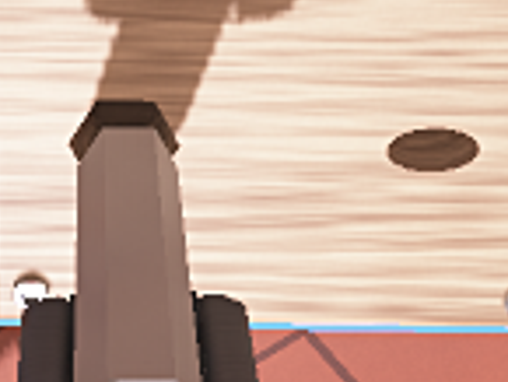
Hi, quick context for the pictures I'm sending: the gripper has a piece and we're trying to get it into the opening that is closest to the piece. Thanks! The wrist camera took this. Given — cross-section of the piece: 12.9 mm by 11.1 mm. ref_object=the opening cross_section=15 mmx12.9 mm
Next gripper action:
It's lined up and straight, so slide it straight in.

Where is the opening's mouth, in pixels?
(124, 145)

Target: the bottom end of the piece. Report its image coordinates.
(127, 165)

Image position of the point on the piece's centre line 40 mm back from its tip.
(136, 351)

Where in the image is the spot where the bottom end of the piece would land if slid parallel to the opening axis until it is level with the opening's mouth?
(126, 145)
